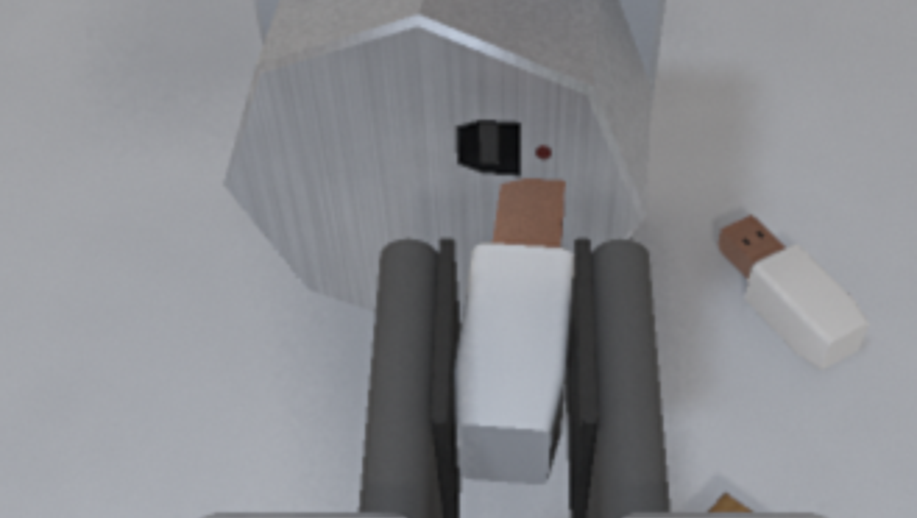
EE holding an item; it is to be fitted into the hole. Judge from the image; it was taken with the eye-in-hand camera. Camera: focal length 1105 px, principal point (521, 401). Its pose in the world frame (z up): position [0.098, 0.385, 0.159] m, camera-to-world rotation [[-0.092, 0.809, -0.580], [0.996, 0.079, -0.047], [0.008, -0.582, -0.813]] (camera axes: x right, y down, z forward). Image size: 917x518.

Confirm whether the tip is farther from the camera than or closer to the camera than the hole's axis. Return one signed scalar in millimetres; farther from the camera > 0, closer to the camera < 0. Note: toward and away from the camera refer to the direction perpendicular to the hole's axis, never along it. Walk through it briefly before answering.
Tip at (532, 202), hole at (488, 147)
Gap along the axis ≈ 10.8 mm
Pushed straight in, it lands at (540, 139)
Its miss has a component of 15.9 px closer to the camera
Scale that way ≈ 6.34 px/mm
Offset = 15.9 / 6.34 = 2.5 mm
Answer: -2.5
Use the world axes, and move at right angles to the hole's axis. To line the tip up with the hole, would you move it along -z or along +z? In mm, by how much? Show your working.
Move right ≈ -6.1 mm, along [0.00, 0.99, -0.11]
Move farther from the camera ≈ 2.5 mm, along [0.00, -0.11, -0.99]
z: -6.1 × -0.11 + 2.5 × -0.99 = -1.8 mm
Answer: 1.8 mm -z
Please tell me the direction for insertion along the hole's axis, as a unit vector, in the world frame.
[-1.00, 0.00, 0.00]
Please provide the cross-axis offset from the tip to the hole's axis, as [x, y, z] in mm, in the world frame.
[0.0, -6.3, -1.9]
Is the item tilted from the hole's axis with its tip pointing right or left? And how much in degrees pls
0 degrees
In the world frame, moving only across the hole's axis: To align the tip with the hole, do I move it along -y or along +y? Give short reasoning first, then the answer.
Move right ≈ -6.1 mm, along [0.00, 0.99, -0.11]
Move farther from the camera ≈ 2.5 mm, along [0.00, -0.11, -0.99]
y: -6.1 × 0.99 + 2.5 × -0.11 = -6.3 mm
Answer: -y
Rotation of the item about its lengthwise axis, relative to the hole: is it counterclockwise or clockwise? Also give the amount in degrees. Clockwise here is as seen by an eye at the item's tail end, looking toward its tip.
0 degrees
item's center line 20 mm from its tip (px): (517, 338)
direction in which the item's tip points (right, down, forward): [0.09, -0.81, 0.58]
